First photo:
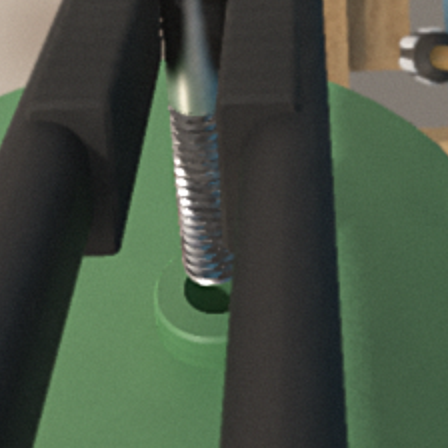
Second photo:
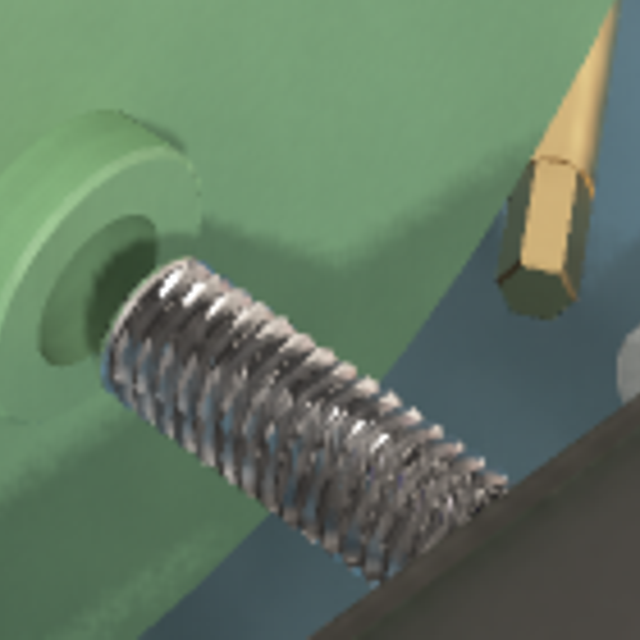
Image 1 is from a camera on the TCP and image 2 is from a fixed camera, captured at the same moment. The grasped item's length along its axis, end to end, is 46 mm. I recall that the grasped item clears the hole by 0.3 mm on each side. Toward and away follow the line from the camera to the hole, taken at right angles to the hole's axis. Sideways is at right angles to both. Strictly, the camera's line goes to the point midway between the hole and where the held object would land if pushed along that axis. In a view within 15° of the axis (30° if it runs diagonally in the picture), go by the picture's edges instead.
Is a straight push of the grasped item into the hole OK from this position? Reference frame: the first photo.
Yes. It's lined up and straight, so guide it straight in.
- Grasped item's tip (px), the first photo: (216, 261)
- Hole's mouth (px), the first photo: (219, 284)
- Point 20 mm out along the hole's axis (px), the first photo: (207, 138)
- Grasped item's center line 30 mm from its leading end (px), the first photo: (197, 34)
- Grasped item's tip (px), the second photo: (149, 323)
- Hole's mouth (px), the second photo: (98, 290)
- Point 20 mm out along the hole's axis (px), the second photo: (418, 519)
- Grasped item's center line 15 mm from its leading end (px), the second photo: (389, 494)
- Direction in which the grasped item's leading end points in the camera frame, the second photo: [-0.67, -0.42, 0.61]
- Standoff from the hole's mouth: 3.2 mm
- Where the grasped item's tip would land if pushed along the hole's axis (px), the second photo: (99, 287)
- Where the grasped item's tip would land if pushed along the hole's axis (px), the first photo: (218, 284)
